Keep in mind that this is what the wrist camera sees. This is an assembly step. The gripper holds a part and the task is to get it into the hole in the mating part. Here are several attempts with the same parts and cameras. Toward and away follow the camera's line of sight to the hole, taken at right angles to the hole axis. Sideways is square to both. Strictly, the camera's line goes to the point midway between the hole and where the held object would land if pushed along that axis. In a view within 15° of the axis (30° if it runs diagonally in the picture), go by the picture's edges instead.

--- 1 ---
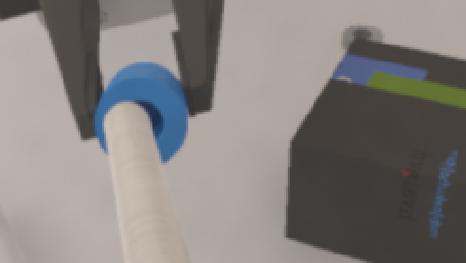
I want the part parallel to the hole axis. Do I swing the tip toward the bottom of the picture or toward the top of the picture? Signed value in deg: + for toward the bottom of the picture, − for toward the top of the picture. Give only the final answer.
8
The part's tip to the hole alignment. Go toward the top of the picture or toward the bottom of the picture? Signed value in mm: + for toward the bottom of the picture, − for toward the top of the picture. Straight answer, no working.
3.8
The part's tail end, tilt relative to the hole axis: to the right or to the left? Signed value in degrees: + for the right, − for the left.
7

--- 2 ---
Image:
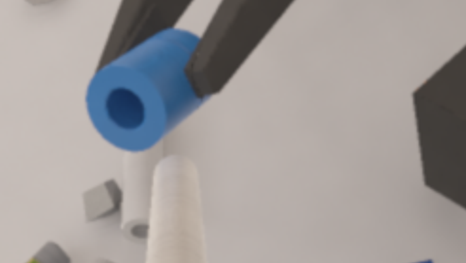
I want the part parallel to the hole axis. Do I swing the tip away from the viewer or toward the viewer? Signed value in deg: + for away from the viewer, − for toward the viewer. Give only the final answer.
-29
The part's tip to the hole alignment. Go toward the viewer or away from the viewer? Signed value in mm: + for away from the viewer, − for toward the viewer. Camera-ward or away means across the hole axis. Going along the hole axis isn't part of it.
10.8

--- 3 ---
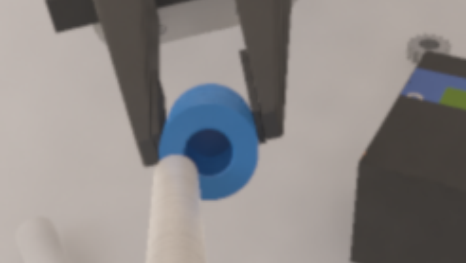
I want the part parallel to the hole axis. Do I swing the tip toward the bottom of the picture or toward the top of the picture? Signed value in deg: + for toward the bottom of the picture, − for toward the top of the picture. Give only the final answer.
0
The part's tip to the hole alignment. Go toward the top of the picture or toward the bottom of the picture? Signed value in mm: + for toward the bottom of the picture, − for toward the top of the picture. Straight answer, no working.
-6.6
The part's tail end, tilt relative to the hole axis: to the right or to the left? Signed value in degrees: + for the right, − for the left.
3

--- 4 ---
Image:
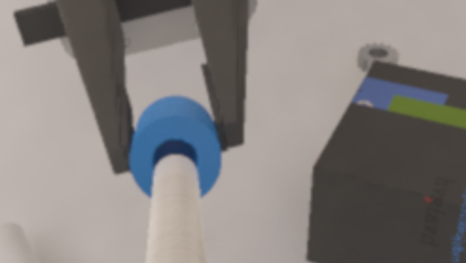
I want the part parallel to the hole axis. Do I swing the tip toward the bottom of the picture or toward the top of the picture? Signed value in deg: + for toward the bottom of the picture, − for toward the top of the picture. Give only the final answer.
0
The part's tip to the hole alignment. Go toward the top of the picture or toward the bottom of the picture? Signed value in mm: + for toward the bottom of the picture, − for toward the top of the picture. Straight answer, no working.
0.0
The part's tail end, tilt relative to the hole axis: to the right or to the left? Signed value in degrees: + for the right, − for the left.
0
